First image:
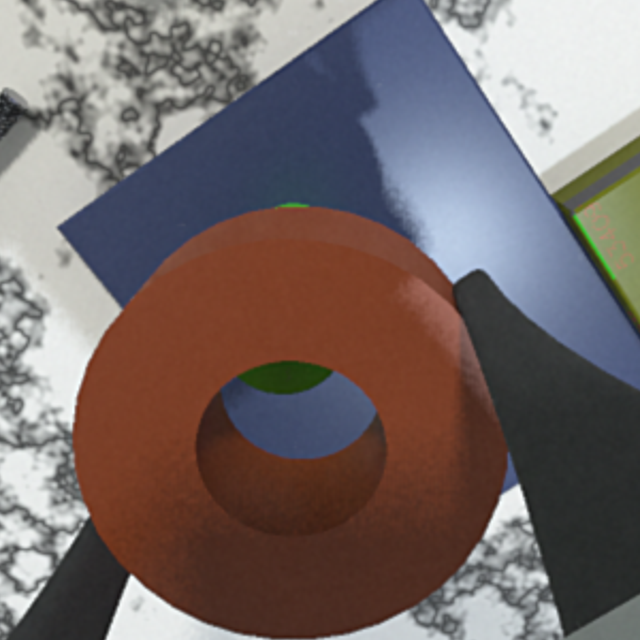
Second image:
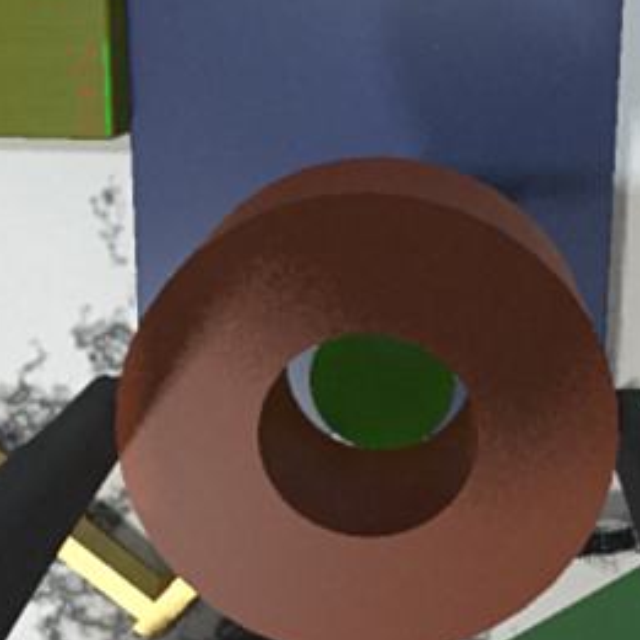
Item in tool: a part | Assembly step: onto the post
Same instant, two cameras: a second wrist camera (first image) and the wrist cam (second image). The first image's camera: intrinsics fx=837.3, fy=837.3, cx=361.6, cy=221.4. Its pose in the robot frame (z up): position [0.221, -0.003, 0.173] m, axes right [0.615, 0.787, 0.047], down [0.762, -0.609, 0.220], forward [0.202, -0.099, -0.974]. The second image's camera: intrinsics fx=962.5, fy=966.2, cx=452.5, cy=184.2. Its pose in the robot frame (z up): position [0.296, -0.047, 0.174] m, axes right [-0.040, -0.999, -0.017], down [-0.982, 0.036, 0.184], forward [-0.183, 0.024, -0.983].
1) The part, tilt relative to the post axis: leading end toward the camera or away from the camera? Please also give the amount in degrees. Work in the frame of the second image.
Toward, 1 degree

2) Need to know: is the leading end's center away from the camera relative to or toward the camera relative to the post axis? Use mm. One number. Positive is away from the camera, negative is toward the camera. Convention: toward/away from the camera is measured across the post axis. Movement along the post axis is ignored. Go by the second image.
-5.2

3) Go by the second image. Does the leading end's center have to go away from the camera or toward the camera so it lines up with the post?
Away
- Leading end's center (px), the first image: (301, 385)
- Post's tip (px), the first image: (283, 334)
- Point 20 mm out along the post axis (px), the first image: (275, 393)
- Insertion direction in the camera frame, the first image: [-0.05, -0.22, 0.97]
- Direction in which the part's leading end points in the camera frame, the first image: [-0.01, -0.21, 0.98]
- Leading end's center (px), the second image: (380, 364)
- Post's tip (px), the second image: (382, 382)
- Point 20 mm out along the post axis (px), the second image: (365, 454)
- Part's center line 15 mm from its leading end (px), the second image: (370, 422)
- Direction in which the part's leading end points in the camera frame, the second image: [-0.01, -0.21, 0.98]
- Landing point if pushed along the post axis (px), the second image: (385, 342)
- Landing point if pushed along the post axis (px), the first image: (302, 364)
